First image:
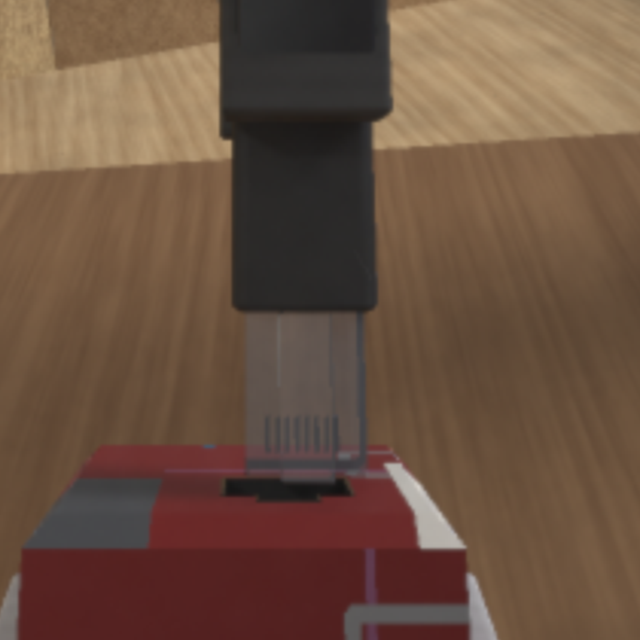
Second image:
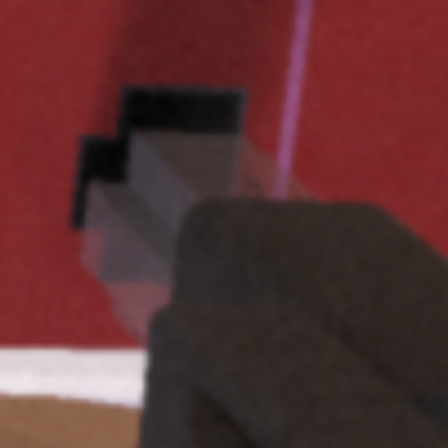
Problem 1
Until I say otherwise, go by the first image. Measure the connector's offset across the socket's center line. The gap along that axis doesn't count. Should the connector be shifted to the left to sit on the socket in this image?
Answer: Yes
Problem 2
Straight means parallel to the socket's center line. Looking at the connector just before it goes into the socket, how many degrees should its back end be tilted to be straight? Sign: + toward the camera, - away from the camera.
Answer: -3.4°
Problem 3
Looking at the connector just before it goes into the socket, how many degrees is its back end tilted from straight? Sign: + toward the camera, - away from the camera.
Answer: +3.4°
